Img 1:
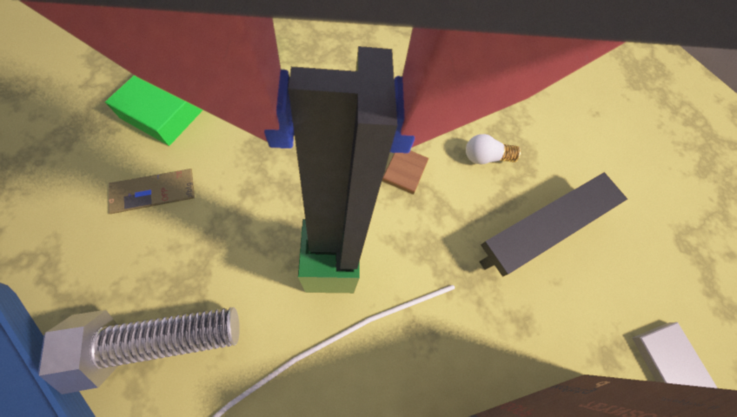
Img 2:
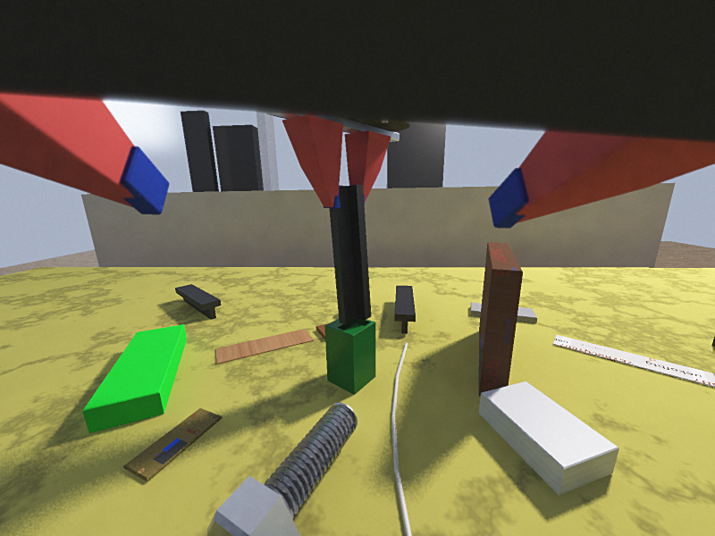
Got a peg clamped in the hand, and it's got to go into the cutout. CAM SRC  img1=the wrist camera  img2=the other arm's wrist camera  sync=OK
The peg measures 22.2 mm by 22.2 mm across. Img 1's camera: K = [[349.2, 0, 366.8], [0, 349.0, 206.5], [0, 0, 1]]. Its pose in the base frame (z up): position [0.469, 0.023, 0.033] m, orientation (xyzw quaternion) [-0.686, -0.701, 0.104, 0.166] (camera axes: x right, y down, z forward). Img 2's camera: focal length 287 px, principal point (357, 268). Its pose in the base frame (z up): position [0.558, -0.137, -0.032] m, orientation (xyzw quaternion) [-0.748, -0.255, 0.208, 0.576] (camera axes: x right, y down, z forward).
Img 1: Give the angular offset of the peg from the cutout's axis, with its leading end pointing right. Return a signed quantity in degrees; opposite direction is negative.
-1

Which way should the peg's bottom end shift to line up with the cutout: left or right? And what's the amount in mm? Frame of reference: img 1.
1.6 mm left

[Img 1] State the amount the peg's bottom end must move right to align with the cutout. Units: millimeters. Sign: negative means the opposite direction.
-1.6

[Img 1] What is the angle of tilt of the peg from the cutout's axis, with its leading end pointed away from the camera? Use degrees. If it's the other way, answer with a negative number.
-4
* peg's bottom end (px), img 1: (333, 245)
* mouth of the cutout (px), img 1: (330, 247)
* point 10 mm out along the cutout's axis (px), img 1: (330, 241)
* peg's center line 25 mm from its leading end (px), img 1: (334, 224)
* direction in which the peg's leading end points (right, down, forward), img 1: [-0.10, 0.44, 0.89]
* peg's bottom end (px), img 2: (351, 318)
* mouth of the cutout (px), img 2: (350, 323)
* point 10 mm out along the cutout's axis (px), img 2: (350, 311)
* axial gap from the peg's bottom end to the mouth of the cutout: 3.2 mm
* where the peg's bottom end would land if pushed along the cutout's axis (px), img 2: (351, 322)
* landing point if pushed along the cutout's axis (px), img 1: (333, 247)

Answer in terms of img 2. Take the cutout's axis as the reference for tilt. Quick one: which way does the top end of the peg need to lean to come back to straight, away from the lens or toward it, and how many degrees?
Toward the lens, 4°

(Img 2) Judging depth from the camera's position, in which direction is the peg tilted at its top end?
Away from the camera's position
